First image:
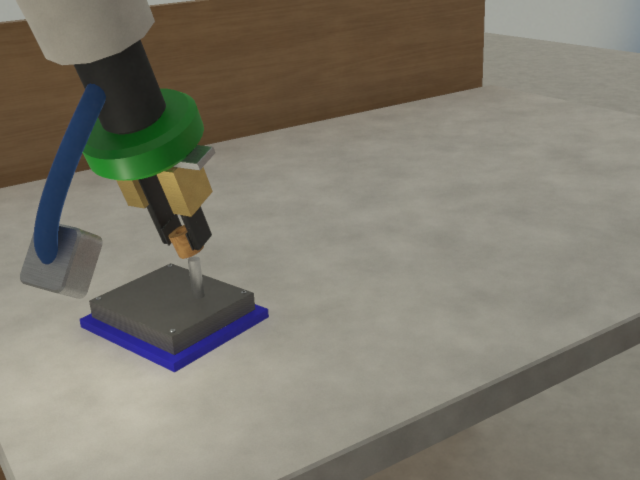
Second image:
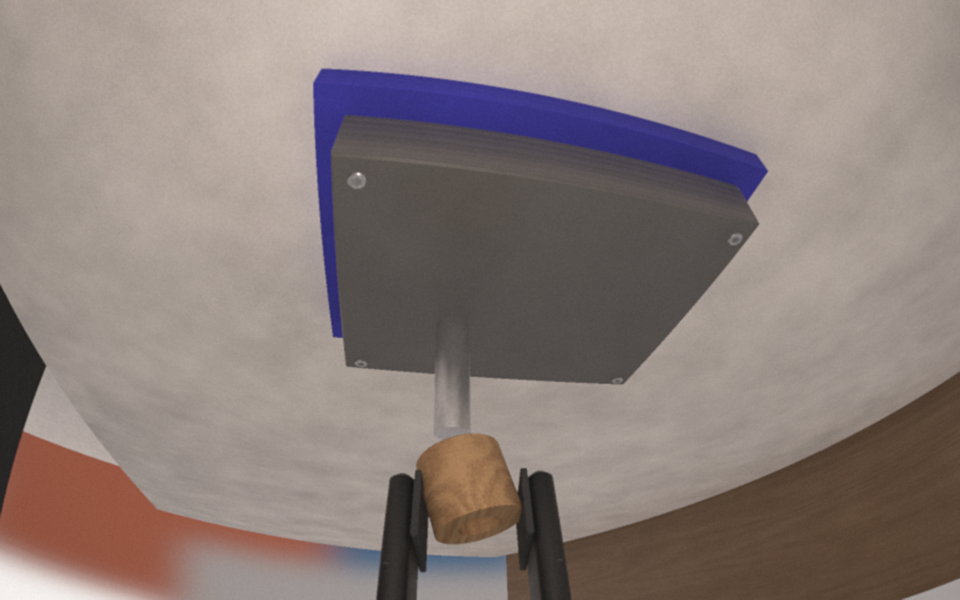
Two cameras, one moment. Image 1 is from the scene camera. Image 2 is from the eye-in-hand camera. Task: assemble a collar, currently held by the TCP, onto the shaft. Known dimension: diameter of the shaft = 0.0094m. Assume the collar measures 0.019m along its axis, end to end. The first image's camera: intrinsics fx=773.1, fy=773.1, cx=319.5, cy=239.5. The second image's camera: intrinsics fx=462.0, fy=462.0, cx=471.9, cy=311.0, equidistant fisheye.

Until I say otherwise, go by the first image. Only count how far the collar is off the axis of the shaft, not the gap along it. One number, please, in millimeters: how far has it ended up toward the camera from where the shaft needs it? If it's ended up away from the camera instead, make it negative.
-1.0 mm

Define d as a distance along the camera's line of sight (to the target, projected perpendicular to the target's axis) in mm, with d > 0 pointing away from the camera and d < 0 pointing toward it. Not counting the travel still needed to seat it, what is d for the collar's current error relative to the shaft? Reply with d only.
1.0

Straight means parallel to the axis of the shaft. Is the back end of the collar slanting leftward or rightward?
It slants leftward.

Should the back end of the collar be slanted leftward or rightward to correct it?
It should be slanted rightward.
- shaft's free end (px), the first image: (193, 259)
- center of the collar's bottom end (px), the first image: (191, 251)
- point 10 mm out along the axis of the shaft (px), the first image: (192, 247)
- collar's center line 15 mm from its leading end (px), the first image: (183, 235)
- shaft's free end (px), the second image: (452, 433)
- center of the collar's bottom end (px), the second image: (457, 456)
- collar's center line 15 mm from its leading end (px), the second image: (475, 510)
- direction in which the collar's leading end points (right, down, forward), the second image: [-0.28, -0.66, 0.70]
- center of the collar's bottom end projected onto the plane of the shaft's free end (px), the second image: (457, 434)
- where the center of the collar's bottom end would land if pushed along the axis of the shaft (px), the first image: (192, 258)

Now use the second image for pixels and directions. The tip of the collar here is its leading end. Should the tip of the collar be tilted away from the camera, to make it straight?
No

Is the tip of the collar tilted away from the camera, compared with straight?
Yes
